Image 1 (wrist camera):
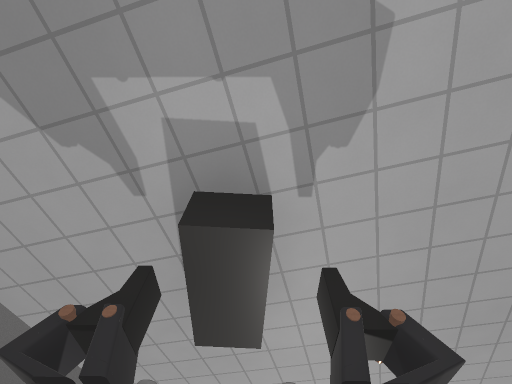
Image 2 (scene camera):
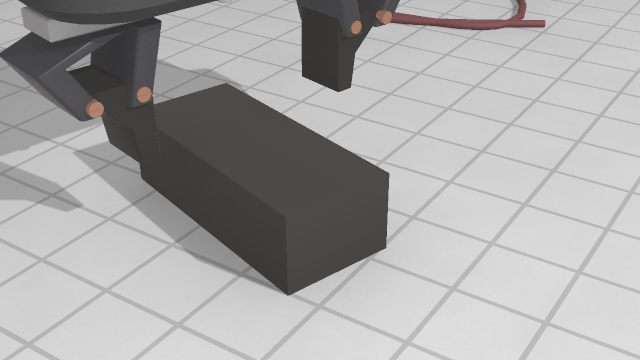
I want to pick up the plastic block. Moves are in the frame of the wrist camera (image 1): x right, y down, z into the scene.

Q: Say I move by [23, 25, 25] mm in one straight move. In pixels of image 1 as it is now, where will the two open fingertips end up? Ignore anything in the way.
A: [216, 309] and [349, 311]

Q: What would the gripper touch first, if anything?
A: The plastic block

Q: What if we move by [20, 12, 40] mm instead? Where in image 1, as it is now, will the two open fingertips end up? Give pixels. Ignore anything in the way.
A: [215, 277] and [335, 279]

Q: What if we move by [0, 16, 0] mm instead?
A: [157, 315] and [319, 318]
